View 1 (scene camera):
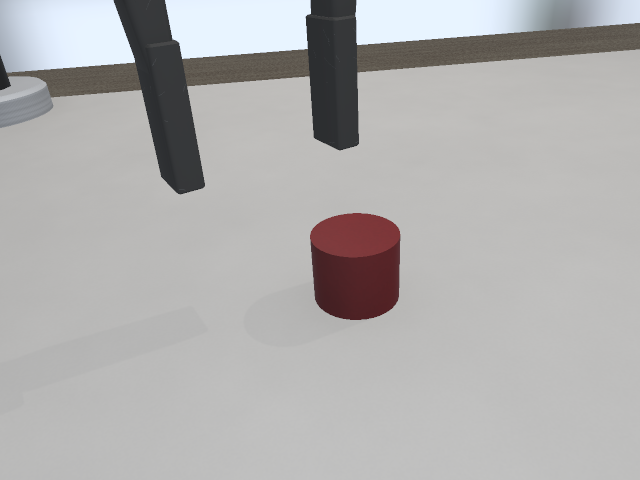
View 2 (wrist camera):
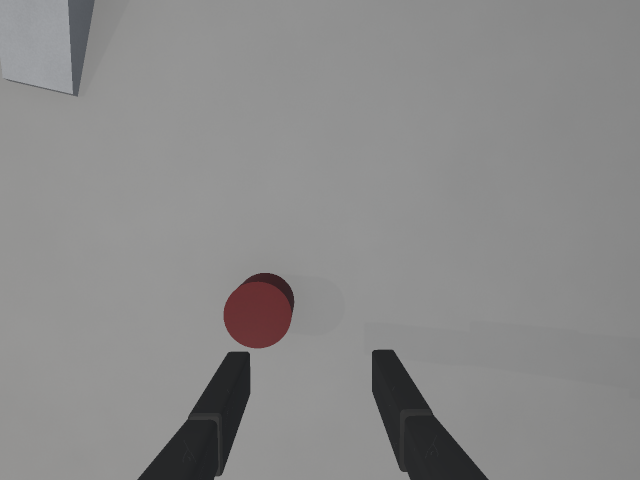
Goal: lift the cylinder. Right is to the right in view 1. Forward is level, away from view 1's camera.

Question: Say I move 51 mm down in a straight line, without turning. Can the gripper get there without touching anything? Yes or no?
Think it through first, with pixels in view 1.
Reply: Path of the gripper's tip: [264, 160] to [281, 306]
Height above the table: 48 mm to -3 mm
After 27 mm, a finger hits the cylinder at [327, 220].
Answer: No
